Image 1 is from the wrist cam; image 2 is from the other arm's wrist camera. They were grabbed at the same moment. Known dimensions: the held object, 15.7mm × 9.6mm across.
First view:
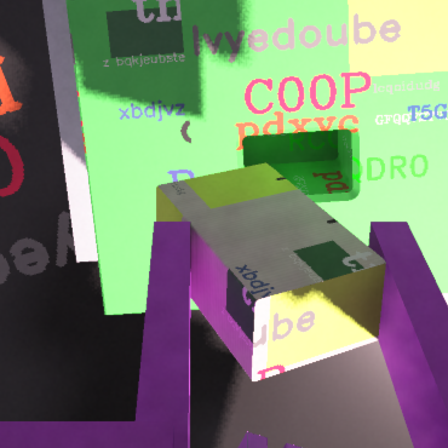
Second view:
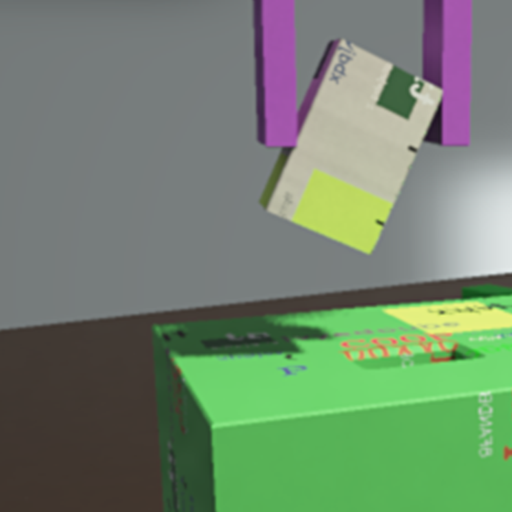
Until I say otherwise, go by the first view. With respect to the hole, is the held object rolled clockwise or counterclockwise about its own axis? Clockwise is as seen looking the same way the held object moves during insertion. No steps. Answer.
Clockwise
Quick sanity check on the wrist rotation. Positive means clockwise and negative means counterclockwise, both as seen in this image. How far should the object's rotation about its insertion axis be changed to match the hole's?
-4°
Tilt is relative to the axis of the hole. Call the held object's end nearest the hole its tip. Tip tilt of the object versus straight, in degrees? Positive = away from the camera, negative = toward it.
-9°
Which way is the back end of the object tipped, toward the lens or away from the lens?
Away from the lens
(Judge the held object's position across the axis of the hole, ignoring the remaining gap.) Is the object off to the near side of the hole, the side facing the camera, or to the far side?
near
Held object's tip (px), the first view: (213, 207)
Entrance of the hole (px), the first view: (298, 166)
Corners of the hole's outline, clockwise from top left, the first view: (242, 138), (352, 130), (354, 194), (246, 201)
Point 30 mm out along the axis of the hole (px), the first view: (331, 271)
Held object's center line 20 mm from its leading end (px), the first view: (297, 295)
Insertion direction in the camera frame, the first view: [0.01, -0.28, 0.96]
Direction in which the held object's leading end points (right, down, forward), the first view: [-0.42, -0.31, 0.85]
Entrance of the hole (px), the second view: (414, 355)
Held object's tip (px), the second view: (314, 228)
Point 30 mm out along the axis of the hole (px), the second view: (409, 145)
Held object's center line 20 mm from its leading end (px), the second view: (372, 96)
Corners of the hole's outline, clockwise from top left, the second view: (348, 353), (453, 343), (480, 356), (370, 368)
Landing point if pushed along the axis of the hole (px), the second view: (319, 359)
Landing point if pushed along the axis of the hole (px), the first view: (211, 151)
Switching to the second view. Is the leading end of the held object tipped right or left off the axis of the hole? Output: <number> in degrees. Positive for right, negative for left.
-26
